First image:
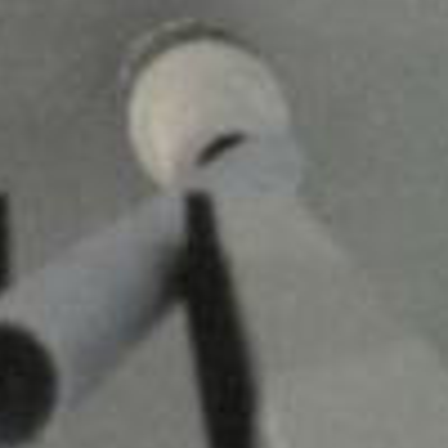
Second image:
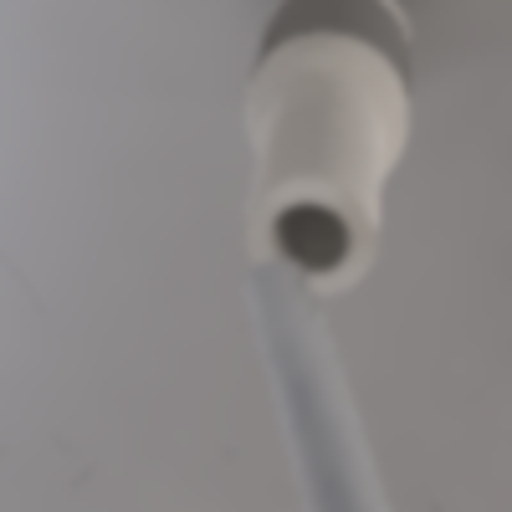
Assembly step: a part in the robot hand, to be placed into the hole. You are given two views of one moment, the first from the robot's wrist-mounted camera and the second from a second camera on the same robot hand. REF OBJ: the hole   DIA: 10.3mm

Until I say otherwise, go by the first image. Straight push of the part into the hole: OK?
No. Tilt the part's tail end 15° right and 5° down in the image, pivoting on its tip. Move the part 4 mm left and 3 mm down in the image. Then push it straight in.
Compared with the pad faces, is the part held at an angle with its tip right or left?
Right
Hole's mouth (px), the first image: [235, 171]
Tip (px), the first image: [270, 163]
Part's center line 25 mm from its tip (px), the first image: [242, 186]
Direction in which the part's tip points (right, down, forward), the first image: [0.25, 0.05, 0.97]
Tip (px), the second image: [277, 287]
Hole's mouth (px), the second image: [310, 239]
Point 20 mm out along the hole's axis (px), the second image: [298, 322]
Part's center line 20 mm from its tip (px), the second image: [308, 387]
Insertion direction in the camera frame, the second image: [-0.01, -0.63, 0.78]
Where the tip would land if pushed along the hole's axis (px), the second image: [282, 257]
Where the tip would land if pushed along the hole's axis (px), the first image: [263, 151]
